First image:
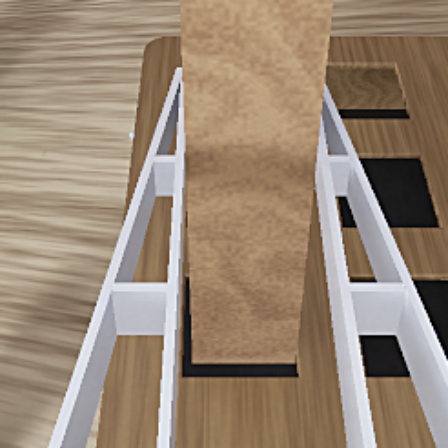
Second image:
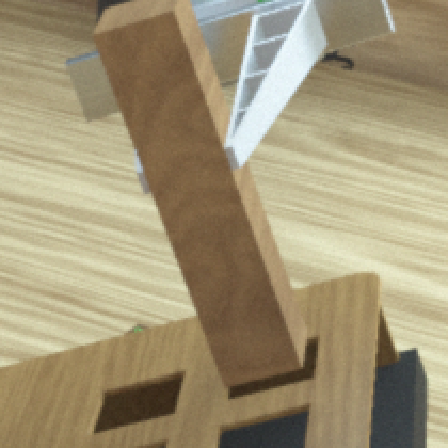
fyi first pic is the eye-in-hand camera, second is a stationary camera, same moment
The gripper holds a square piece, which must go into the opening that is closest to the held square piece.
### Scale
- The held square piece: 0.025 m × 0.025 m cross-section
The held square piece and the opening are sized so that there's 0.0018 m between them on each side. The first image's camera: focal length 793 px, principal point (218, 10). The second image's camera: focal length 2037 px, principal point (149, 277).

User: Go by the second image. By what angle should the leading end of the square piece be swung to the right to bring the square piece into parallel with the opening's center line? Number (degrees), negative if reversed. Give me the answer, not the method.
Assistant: 0

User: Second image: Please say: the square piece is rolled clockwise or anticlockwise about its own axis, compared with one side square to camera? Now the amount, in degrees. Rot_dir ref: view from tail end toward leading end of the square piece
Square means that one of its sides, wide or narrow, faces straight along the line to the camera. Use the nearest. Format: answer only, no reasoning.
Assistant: Clockwise, 14°

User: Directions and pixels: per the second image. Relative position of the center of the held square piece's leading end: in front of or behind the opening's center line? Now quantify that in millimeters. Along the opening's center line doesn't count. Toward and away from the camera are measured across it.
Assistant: Behind, 0.5 mm

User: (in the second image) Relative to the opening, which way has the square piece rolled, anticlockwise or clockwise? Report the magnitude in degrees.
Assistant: 0°
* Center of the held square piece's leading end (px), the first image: (242, 317)
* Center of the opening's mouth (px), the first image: (238, 322)
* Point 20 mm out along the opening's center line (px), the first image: (240, 275)
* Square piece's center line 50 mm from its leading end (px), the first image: (246, 184)
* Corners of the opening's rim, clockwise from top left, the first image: (185, 275), (290, 275), (298, 375), (181, 375)
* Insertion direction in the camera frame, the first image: [0.00, 0.81, 0.59]
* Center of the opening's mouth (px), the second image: (272, 367)
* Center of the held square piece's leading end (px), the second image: (266, 359)
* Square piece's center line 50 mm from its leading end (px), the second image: (214, 217)
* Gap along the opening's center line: 3.0 mm
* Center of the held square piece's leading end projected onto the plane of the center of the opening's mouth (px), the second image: (269, 367)
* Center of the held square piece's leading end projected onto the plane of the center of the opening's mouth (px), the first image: (242, 323)
